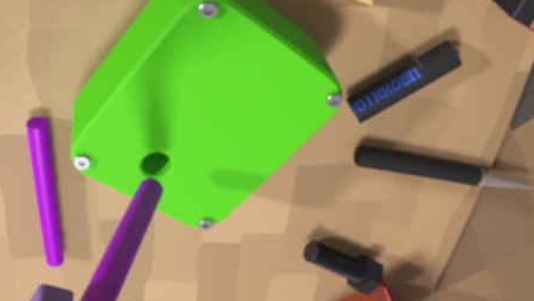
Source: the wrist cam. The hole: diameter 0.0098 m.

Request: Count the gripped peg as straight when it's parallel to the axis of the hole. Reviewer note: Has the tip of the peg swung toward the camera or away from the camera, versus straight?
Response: The tip has swung 14.5° away from the camera.

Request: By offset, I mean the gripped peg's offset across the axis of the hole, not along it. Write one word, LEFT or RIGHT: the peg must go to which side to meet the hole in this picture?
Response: RIGHT

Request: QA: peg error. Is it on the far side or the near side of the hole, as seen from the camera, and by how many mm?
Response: Near side, 1.8 mm

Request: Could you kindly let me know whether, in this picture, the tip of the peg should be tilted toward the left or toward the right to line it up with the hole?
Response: The tip should be tilted toward the left.

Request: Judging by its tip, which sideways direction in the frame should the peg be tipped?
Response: Left
